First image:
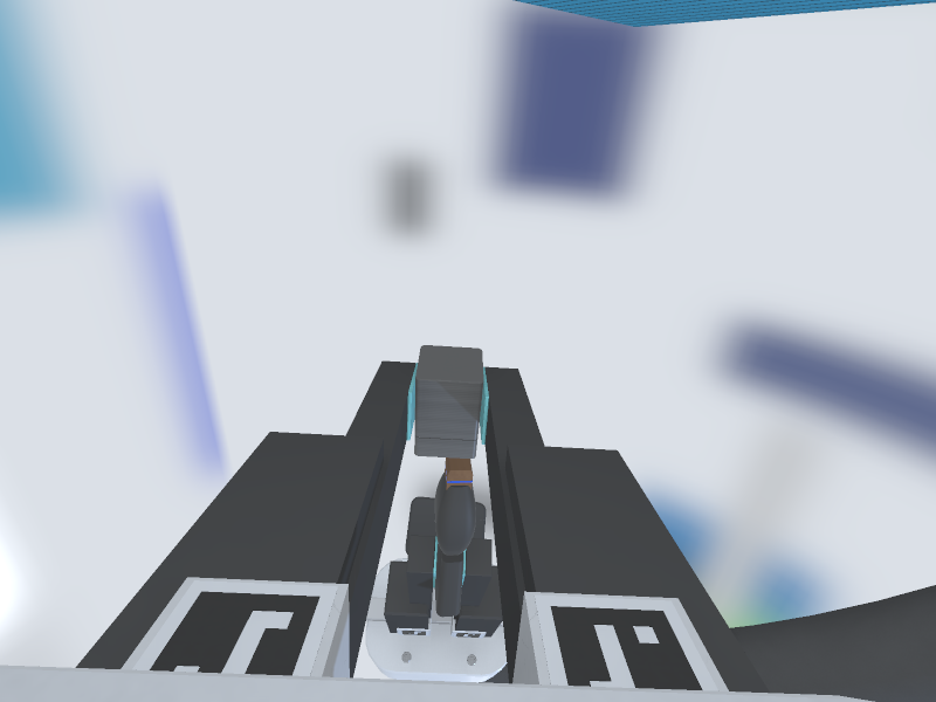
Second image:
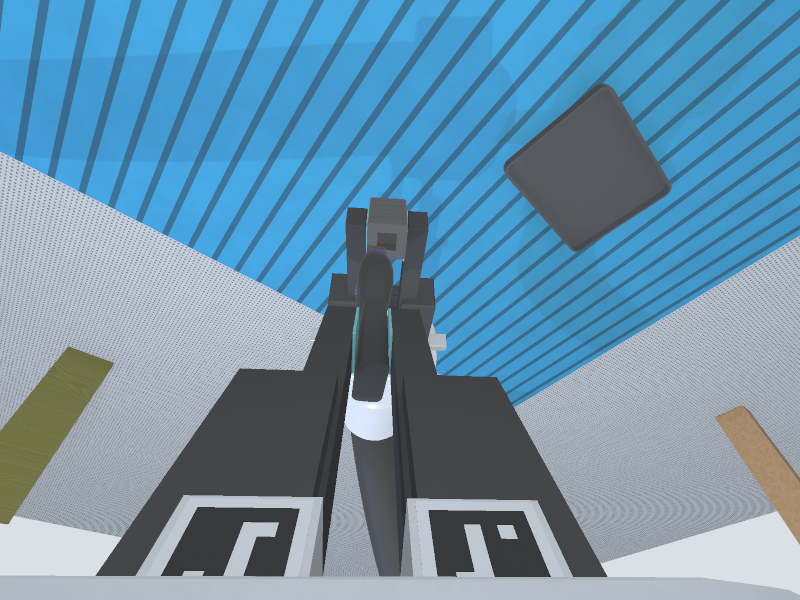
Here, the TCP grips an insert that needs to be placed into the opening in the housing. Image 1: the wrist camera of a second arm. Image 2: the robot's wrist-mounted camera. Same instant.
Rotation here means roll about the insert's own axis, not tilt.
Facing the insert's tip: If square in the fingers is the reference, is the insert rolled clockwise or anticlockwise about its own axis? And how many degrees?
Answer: anticlockwise, 6°

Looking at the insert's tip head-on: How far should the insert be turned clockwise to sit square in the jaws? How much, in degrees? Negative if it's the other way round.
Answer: 6
